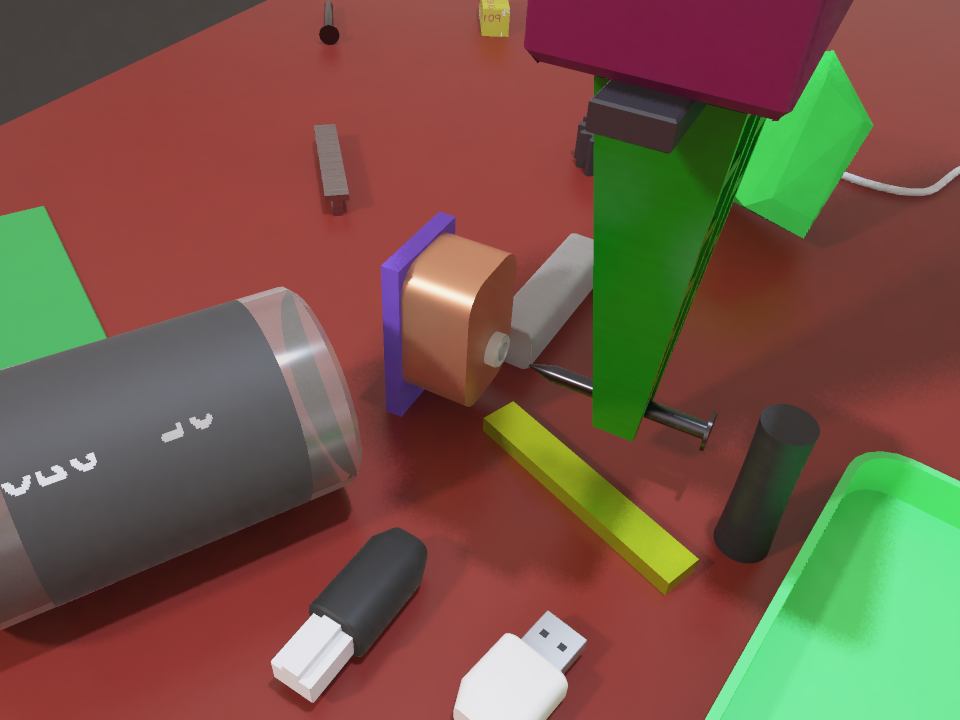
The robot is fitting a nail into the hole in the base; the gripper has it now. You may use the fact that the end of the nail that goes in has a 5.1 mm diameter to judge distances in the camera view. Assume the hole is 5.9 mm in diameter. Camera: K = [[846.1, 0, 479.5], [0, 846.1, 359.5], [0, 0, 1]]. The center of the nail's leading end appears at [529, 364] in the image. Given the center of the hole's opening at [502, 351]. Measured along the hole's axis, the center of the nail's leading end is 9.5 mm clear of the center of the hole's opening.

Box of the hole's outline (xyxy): [498, 342, 507, 361]
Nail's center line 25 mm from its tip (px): [609, 395]
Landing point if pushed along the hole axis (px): [500, 353]
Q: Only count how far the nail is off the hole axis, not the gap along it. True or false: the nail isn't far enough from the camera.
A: True
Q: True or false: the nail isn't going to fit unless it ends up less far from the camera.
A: False
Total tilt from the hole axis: 0 degrees
